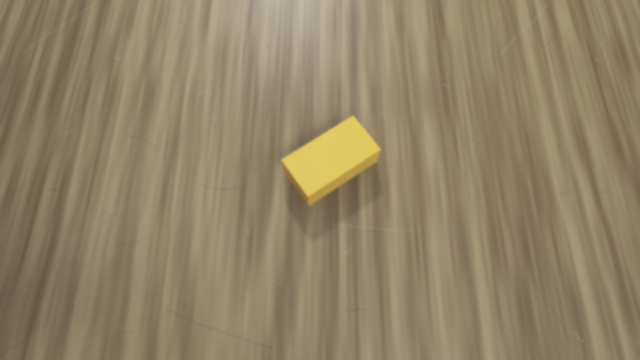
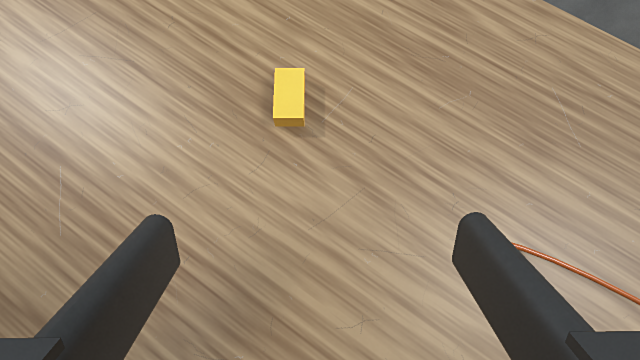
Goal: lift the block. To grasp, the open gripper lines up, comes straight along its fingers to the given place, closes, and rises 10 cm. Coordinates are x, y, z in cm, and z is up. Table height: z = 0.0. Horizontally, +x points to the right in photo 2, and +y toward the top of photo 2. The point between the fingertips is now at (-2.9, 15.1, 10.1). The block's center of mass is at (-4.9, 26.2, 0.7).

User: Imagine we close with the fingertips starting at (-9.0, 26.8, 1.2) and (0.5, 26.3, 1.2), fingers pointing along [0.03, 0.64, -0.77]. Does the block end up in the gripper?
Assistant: Yes
